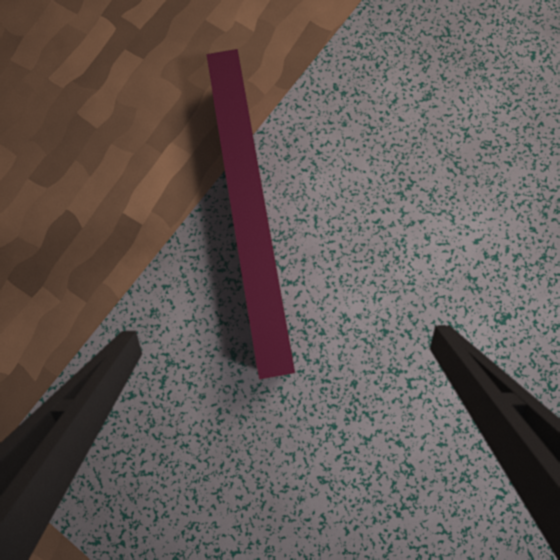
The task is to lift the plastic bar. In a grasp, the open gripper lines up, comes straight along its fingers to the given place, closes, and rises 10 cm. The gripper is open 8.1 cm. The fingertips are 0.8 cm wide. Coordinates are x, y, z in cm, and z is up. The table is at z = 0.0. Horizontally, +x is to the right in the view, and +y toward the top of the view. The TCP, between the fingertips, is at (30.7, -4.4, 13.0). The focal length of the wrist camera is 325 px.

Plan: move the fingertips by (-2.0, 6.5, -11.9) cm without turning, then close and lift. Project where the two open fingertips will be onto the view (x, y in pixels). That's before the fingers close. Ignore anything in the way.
(194, 234) and (315, 231)

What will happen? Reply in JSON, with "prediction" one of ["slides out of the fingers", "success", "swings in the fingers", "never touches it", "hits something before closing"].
{"prediction": "success"}

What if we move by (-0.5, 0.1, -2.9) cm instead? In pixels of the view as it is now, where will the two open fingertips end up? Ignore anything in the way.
(161, 335) and (383, 331)

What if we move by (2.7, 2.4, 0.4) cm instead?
(236, 254) and (534, 248)

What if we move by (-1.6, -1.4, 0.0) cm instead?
(78, 395) and (376, 390)

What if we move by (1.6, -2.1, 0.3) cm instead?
(190, 426) and (504, 422)

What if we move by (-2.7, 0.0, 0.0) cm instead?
(42, 342) and (332, 337)

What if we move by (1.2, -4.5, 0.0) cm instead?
(173, 519) and (489, 516)

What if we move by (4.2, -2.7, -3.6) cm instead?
(289, 410) and (506, 407)
